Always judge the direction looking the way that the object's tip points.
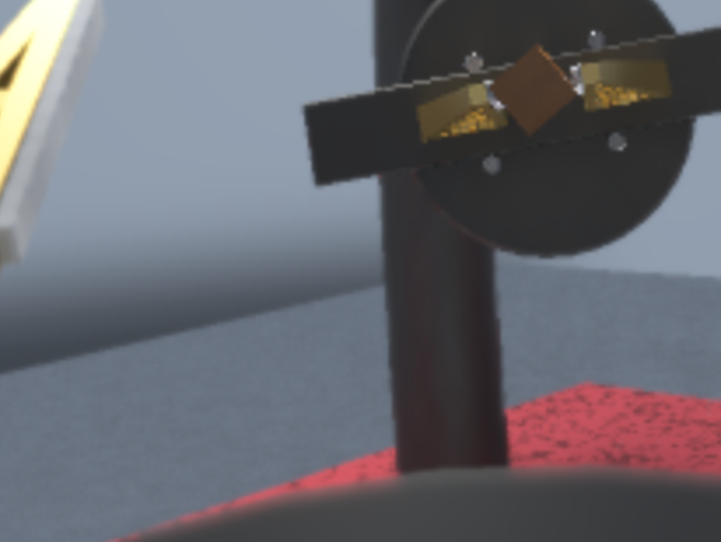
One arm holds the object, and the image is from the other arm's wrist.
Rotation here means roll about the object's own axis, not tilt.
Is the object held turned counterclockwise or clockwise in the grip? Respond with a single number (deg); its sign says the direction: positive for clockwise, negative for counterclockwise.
30
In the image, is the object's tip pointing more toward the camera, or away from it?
Toward
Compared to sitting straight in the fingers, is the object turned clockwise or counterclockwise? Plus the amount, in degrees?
Clockwise, 30 degrees
